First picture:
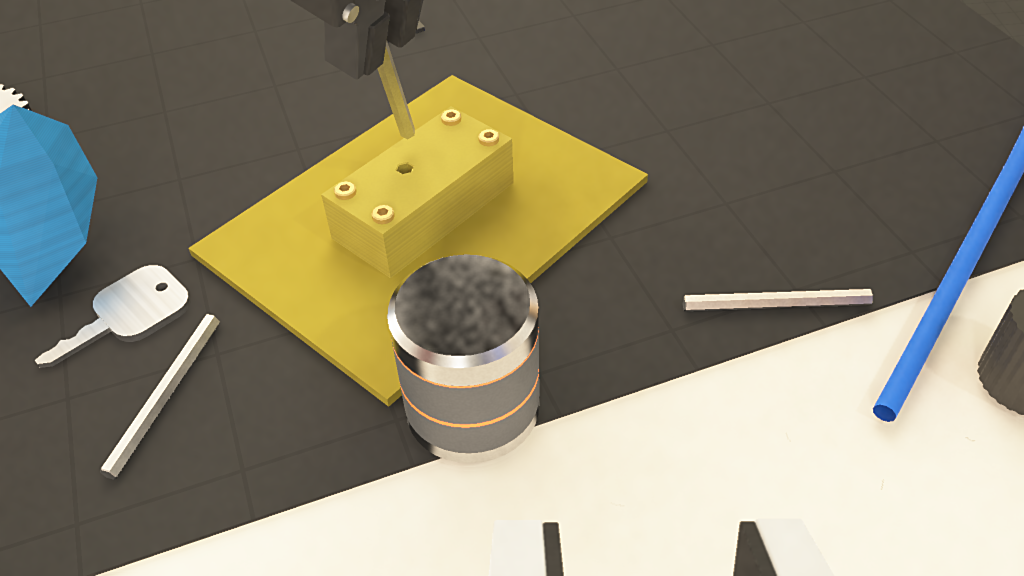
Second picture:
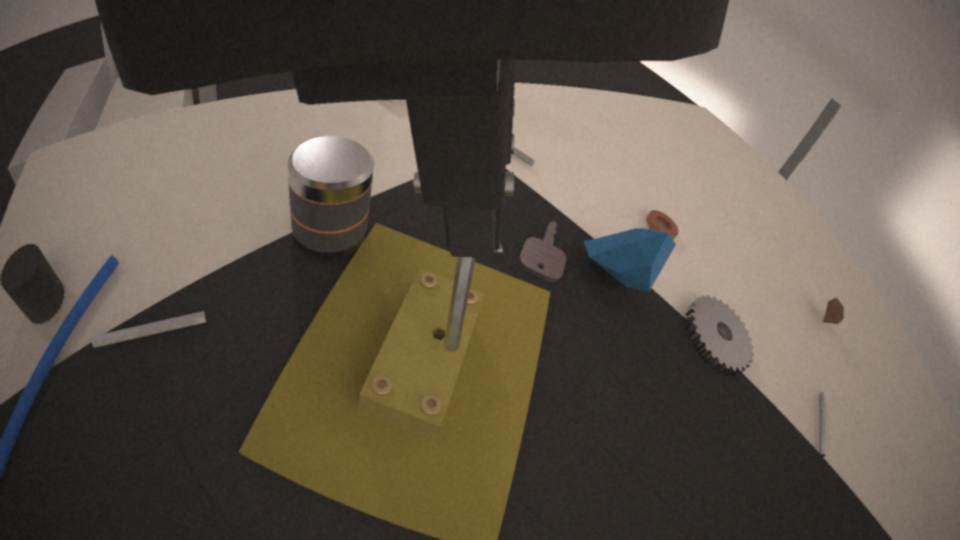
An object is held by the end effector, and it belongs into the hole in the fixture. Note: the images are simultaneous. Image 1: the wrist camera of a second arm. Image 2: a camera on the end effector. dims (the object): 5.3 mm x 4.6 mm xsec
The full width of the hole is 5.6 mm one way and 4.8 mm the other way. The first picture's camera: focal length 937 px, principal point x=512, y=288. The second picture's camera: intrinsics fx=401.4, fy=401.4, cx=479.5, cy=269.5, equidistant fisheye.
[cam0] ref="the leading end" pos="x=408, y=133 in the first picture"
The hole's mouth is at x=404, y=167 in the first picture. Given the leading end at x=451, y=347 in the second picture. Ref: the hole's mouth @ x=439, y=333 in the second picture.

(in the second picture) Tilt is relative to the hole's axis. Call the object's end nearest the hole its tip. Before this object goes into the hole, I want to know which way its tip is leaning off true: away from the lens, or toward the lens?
Toward the lens
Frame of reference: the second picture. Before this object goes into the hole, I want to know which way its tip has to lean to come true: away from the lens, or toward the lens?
Away from the lens
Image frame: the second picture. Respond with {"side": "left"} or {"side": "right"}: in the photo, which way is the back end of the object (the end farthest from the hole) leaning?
{"side": "left"}
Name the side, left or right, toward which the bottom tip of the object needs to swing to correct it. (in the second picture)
left
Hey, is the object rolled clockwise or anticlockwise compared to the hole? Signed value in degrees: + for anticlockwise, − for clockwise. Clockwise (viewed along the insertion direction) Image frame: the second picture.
10
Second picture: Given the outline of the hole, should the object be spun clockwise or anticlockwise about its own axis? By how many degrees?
Clockwise, 10°
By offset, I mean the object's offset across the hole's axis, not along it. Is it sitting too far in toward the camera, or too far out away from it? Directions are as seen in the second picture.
Too far in toward the camera
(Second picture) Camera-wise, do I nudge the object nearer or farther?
farther
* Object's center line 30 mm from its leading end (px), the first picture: x=389, y=77
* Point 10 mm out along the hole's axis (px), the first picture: x=401, y=143
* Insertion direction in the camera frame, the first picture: [0.03, 0.68, 0.74]
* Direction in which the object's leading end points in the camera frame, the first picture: [0.08, 0.40, 0.91]
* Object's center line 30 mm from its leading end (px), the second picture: x=463, y=274
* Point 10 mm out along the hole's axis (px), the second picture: x=444, y=319
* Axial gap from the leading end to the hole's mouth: 6.6 mm
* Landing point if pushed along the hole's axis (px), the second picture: x=446, y=356
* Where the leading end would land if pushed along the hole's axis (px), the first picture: x=410, y=149
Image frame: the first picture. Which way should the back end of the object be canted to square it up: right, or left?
It should be canted right.
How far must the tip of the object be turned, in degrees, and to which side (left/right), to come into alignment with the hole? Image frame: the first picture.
6 degrees, left
